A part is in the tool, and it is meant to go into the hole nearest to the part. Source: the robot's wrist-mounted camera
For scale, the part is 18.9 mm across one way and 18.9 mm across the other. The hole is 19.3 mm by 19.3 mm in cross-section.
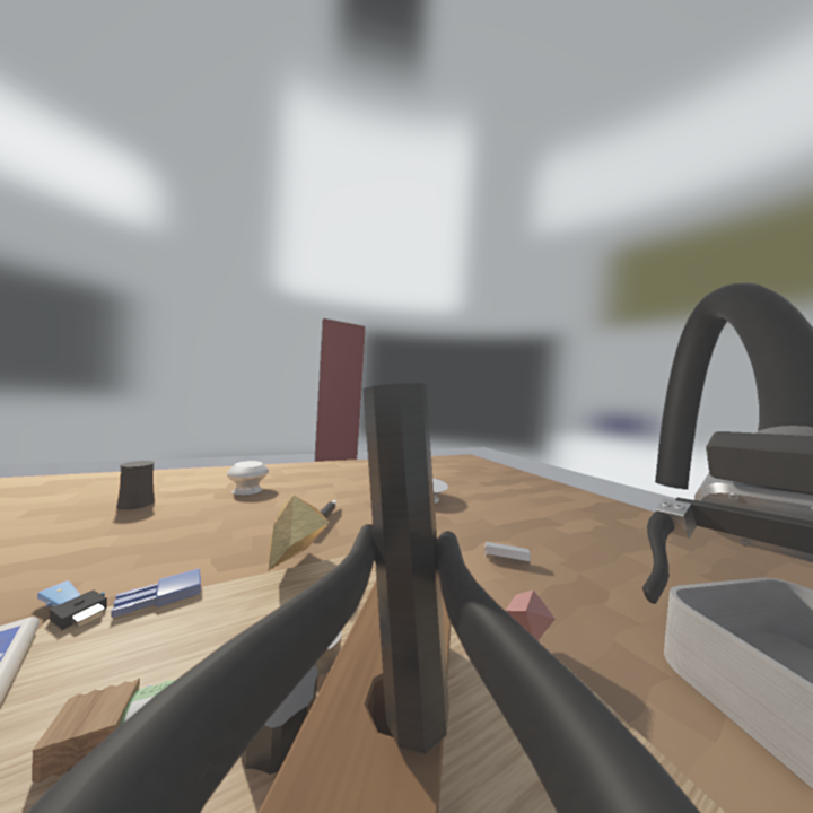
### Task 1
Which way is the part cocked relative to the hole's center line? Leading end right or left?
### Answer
right
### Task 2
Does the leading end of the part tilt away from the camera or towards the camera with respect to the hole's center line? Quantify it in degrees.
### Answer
towards, 1°
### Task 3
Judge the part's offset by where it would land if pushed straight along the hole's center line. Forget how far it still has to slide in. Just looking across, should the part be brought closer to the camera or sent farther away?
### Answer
farther away
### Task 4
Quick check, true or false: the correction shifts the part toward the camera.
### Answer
False
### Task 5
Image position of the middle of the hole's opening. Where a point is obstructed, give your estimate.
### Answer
[398, 699]
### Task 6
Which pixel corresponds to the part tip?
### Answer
[418, 713]
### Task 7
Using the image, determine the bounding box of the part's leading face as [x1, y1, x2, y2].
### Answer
[387, 682, 448, 753]
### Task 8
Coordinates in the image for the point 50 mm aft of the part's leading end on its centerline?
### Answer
[407, 556]
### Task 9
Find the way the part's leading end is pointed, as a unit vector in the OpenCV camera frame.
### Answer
[0.07, 1.00, -0.01]
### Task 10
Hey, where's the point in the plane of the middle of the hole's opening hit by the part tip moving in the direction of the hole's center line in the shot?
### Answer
[417, 721]
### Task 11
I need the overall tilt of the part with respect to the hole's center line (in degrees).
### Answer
8°
